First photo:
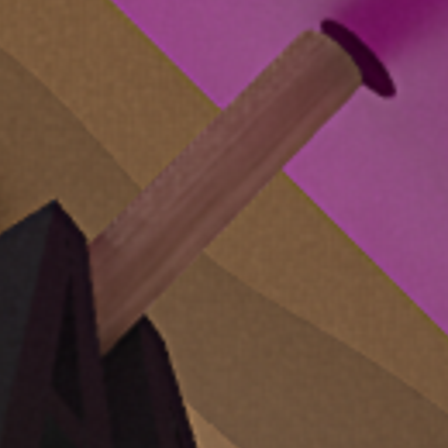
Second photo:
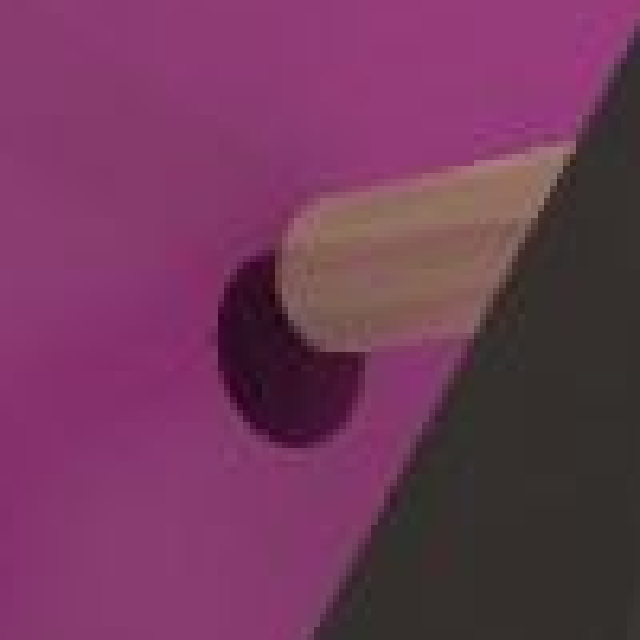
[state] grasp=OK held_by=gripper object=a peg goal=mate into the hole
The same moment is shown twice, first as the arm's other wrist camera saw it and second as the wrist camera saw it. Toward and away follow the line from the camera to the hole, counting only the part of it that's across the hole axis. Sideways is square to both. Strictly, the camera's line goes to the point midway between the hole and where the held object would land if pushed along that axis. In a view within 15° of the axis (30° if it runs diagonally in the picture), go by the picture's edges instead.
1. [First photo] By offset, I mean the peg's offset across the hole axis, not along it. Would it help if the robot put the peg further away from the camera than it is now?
No
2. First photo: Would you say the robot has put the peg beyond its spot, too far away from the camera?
Yes
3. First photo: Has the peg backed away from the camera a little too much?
Yes
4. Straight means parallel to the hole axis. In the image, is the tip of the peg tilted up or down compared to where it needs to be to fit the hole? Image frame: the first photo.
up
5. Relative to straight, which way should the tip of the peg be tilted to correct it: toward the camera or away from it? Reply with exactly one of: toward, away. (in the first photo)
toward
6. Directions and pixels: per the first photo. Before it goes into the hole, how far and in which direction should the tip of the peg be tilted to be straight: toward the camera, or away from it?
7.9° toward the camera
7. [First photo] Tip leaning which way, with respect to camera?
Away from the camera.
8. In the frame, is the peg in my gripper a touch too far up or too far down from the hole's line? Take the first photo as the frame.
up
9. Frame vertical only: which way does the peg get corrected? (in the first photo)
Toward the bottom
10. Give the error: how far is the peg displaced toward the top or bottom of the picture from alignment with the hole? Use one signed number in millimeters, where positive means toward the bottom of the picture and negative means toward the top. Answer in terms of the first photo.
-1.2 mm
